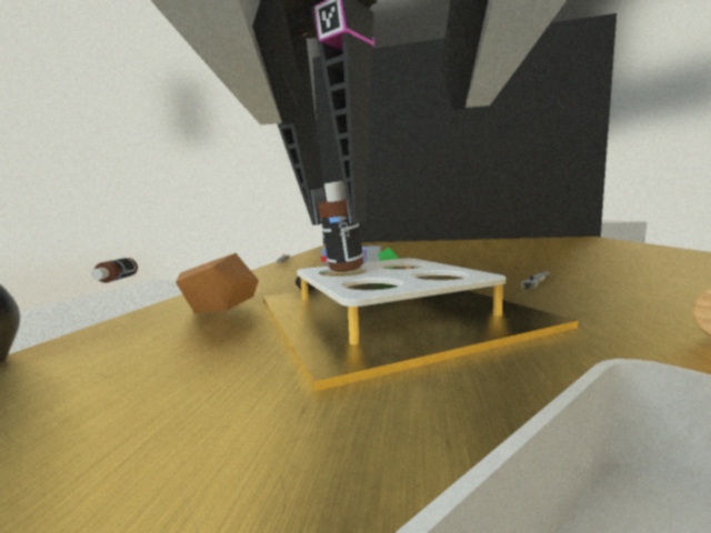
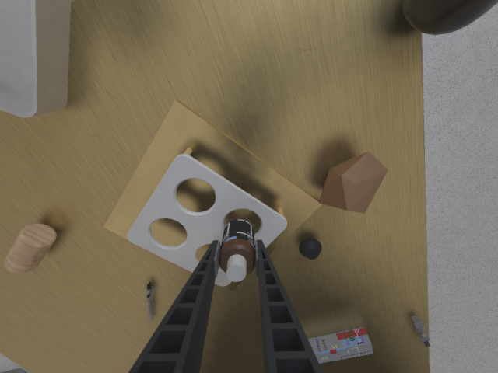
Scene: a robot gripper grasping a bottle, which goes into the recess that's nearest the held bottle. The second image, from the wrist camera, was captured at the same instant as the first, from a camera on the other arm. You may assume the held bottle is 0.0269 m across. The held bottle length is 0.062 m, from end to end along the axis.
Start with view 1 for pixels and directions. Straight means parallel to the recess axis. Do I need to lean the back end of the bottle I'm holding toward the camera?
No.
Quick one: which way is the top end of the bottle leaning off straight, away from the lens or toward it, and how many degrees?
Toward the lens, 8°
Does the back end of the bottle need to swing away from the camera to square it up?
Yes
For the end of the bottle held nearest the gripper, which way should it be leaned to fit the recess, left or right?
right
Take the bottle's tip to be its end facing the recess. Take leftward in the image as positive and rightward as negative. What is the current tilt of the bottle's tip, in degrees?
-6°
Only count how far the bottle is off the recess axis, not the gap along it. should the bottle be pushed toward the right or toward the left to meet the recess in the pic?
toward the left
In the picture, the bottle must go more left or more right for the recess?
More left
